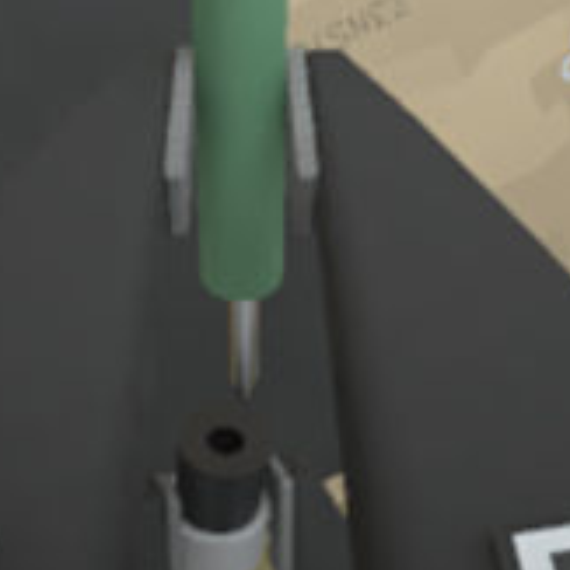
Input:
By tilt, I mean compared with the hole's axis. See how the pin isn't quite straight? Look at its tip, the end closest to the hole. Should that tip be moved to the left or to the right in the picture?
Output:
Left
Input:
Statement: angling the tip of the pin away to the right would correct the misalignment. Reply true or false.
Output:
false
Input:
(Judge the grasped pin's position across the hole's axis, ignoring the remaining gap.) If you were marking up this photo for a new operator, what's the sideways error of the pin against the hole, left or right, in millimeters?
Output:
Right, 1.5 mm
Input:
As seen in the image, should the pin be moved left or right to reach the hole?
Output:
Left
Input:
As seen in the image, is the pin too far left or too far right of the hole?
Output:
Too far right
